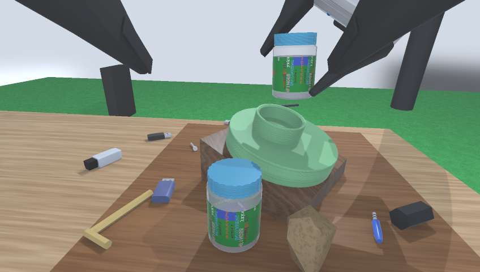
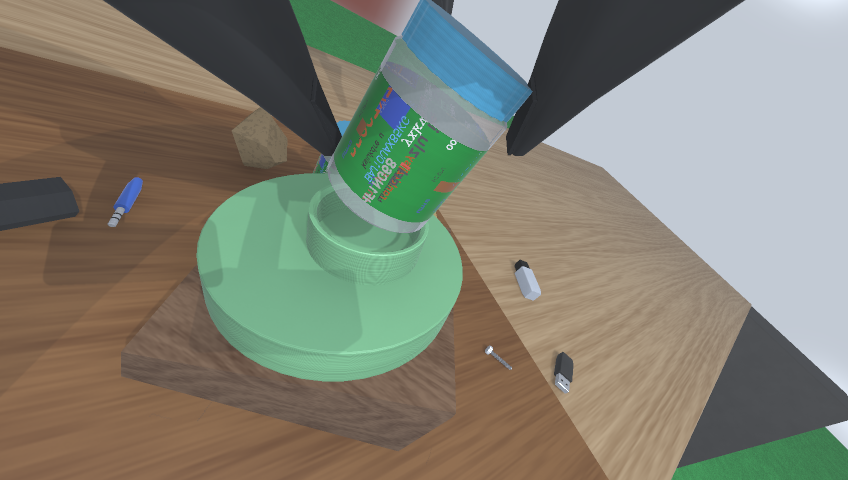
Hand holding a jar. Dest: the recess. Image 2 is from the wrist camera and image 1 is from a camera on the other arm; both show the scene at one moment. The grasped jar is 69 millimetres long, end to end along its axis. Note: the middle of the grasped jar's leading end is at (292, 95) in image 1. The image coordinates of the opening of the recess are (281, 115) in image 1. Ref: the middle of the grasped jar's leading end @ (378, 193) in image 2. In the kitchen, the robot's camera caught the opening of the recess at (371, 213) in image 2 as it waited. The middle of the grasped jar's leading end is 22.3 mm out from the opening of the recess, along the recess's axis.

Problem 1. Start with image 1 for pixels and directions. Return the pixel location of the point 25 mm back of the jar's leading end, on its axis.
(293, 74)

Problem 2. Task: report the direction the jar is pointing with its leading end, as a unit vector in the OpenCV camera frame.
[0.03, 0.94, 0.35]

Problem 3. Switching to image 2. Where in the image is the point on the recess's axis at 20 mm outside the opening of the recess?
(379, 180)

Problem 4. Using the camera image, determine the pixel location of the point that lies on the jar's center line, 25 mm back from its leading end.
(408, 149)

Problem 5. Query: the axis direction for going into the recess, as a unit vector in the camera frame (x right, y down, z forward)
[-0.28, 0.74, 0.61]

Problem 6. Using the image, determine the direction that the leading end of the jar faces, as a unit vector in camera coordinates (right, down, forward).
[-0.56, 0.63, 0.54]

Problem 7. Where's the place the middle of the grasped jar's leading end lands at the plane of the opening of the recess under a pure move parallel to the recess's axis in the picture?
(369, 232)

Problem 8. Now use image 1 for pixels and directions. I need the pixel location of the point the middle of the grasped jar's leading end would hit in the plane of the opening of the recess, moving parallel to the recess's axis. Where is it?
(286, 112)

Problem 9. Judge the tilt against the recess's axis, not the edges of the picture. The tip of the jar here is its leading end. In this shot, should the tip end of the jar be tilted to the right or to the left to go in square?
It should be tilted to the left.

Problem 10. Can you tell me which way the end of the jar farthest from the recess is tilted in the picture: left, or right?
Left

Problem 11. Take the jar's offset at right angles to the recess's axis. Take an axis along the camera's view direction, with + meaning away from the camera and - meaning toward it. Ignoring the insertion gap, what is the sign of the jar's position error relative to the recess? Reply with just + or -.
+

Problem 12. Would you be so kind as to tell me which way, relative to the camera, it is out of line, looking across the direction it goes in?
Away from the camera

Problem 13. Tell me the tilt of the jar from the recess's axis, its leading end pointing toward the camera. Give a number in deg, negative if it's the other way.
7

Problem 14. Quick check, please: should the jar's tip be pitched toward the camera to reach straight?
No

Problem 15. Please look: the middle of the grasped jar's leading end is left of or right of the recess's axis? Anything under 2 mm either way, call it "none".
right

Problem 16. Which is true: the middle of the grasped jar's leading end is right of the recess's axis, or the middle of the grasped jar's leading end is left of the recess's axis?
right
